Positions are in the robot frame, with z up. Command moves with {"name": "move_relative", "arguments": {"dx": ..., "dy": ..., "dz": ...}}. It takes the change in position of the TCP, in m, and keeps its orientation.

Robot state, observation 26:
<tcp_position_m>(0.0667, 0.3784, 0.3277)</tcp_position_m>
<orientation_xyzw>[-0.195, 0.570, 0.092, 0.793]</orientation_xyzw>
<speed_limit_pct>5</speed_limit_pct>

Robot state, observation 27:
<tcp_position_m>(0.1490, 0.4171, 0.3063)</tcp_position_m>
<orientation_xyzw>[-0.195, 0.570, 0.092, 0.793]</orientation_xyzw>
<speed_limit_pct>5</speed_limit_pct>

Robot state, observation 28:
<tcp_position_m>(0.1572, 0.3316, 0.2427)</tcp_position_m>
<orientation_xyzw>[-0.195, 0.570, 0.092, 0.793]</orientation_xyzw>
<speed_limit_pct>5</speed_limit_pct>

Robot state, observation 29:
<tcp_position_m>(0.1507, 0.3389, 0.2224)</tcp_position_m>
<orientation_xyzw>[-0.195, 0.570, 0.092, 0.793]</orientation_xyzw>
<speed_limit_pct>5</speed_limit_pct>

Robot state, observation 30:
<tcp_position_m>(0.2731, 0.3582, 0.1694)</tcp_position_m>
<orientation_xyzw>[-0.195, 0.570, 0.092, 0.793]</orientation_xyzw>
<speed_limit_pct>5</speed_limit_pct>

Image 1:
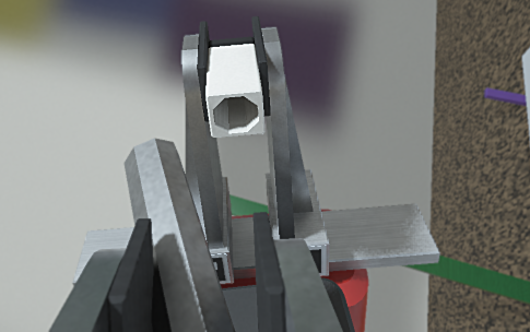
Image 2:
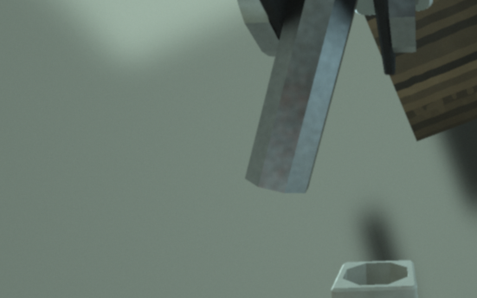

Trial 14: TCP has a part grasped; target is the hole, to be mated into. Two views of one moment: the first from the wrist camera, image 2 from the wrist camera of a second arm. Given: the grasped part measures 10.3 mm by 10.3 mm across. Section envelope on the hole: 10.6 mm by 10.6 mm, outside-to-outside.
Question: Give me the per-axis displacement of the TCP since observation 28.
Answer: (0.1159, 0.0266, -0.0733)
